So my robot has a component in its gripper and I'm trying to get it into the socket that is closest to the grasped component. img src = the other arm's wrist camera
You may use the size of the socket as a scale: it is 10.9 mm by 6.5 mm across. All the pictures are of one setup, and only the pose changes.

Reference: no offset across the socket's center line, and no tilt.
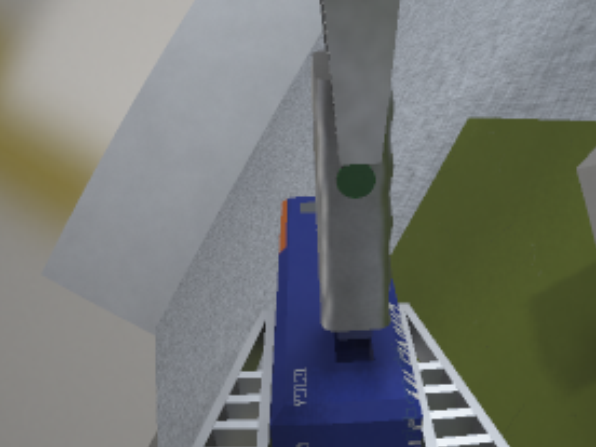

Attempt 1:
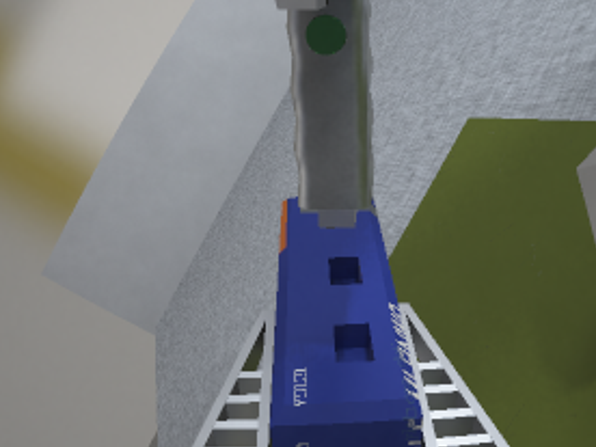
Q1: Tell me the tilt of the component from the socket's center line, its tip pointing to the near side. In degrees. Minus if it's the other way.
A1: 0
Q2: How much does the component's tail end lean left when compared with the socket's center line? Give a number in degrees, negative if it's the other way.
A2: 1
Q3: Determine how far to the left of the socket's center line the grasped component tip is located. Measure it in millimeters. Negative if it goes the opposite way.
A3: 1.9
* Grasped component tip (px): [339, 214]
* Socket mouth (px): [353, 342]
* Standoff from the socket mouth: 23.6 mm
